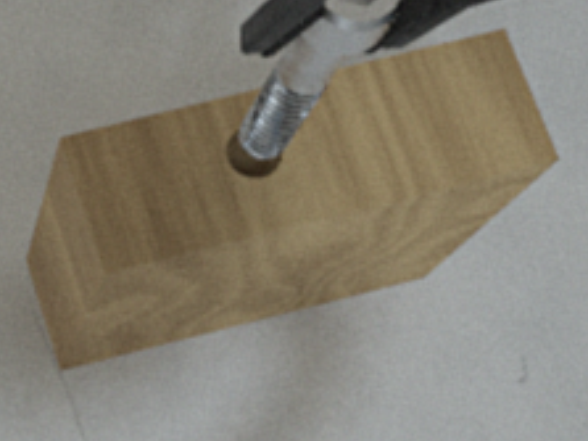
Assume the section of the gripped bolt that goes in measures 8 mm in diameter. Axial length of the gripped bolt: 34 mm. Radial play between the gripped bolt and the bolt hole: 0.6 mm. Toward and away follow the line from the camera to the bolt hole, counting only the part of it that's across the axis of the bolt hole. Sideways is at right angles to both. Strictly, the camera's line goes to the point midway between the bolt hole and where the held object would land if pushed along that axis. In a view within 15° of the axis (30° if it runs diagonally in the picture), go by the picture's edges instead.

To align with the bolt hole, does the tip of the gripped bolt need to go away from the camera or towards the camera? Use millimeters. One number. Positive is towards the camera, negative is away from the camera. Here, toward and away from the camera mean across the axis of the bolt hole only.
-1
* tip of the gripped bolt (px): (263, 137)
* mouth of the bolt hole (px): (253, 152)
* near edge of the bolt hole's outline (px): (240, 174)
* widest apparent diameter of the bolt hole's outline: 57 px
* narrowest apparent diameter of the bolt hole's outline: 51 px
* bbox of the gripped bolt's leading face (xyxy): [238, 114, 287, 159]
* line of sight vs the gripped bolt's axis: 37°
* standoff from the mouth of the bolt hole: 5 mm
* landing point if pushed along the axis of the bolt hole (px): (252, 154)
